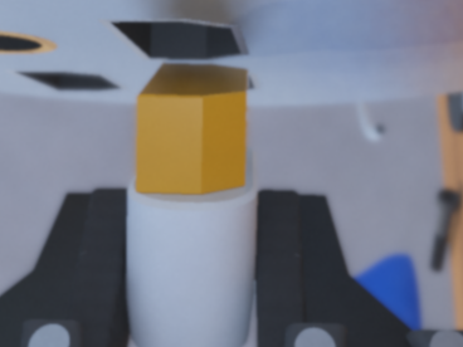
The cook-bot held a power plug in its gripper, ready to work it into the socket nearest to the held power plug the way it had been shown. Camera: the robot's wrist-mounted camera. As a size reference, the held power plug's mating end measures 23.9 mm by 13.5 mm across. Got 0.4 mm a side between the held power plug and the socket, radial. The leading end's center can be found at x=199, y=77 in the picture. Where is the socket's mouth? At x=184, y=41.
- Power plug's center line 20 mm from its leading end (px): x=196, y=217
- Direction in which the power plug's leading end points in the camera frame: [0.02, -1.00, -0.08]
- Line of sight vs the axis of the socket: 78 deg
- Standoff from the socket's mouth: 4.2 mm
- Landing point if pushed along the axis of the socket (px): x=200, y=48
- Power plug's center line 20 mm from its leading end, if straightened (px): x=195, y=228
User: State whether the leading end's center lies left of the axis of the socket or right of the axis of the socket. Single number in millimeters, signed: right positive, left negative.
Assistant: +2.2
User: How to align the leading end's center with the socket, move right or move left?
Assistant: Left
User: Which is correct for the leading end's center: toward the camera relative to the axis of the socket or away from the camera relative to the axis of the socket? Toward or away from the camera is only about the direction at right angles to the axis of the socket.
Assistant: Away
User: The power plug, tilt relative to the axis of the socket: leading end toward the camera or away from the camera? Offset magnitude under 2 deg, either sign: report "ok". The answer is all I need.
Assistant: Toward
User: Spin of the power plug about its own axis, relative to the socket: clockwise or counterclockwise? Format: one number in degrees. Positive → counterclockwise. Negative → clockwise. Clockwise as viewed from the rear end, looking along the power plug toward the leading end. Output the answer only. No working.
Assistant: -4
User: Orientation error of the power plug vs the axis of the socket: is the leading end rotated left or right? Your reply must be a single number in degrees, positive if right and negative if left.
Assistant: -1
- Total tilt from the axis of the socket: 20 deg
